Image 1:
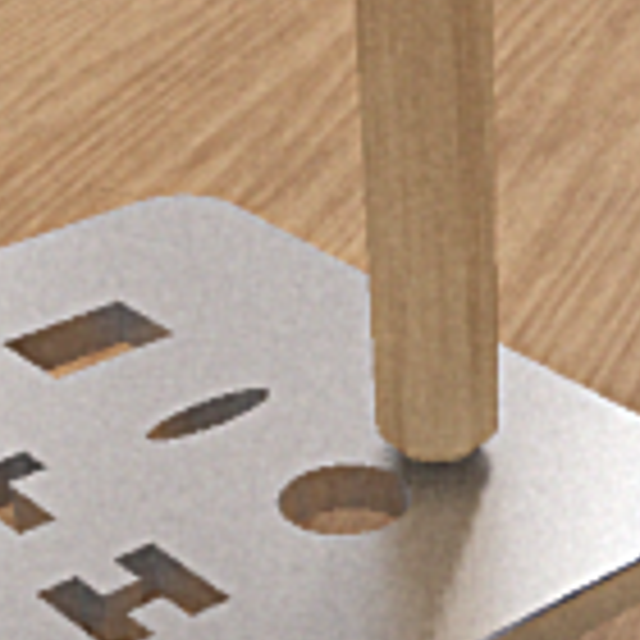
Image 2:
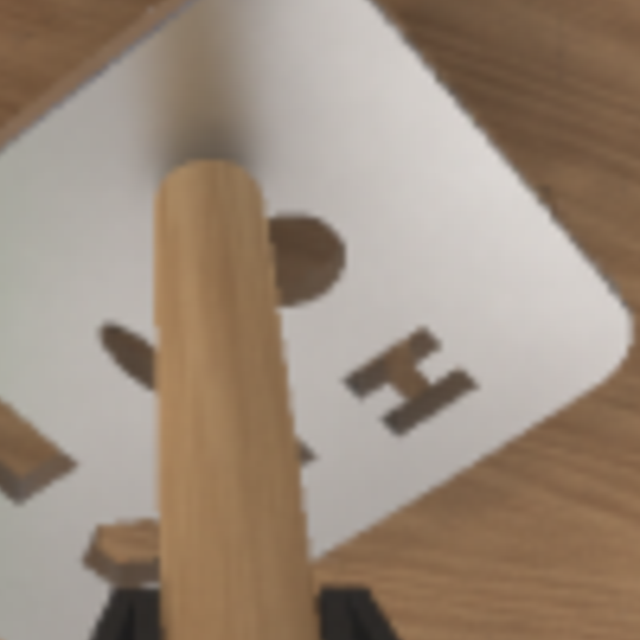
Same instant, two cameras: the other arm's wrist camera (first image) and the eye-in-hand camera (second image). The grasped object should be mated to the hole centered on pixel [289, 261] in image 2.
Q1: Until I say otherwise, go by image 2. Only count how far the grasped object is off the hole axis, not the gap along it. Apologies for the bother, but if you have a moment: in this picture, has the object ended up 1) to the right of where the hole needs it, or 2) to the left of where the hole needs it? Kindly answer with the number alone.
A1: 2
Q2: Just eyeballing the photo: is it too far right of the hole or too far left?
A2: It's too far left.
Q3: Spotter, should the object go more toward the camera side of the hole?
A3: No
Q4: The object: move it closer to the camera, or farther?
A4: Farther
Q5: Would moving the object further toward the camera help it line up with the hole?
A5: No
